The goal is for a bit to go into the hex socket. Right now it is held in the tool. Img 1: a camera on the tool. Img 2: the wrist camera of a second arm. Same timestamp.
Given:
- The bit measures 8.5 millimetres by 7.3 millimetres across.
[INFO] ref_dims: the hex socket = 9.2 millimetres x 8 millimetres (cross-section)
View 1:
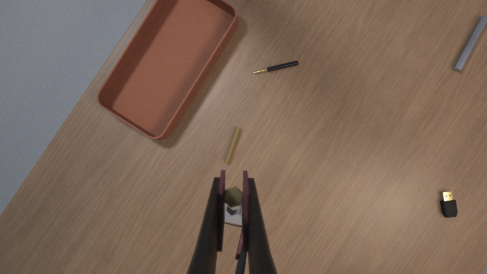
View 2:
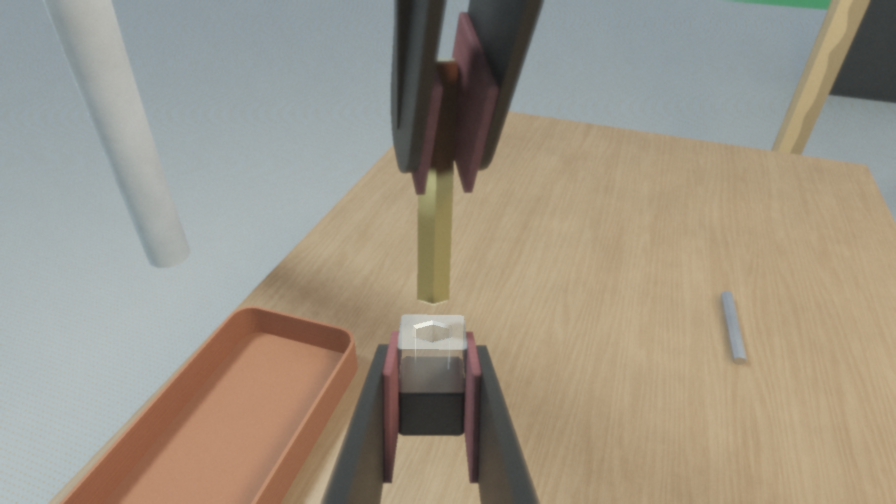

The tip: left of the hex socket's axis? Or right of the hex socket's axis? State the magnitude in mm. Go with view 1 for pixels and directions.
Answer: 0 mm
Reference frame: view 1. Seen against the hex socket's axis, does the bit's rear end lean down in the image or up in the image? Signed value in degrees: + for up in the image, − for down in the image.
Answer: -5
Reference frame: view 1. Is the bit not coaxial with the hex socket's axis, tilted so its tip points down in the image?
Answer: no
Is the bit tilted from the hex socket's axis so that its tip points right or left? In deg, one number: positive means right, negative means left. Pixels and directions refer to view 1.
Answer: 1
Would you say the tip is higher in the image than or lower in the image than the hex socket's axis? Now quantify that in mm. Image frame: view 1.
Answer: higher, 2 mm
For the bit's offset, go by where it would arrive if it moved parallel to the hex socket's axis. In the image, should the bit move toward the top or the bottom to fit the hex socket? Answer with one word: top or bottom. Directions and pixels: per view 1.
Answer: bottom
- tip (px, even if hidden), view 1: (234, 202)
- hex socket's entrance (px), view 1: (233, 207)
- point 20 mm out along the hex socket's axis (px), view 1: (233, 202)
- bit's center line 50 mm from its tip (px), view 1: (233, 197)
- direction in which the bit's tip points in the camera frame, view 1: [-0.02, 0.25, 0.97]
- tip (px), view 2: (433, 297)
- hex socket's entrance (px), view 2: (432, 330)
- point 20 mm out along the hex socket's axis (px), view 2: (433, 250)
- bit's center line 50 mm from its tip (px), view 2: (437, 72)
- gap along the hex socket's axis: 8 mm
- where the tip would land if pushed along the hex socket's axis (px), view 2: (432, 327)
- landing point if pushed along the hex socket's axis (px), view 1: (234, 204)
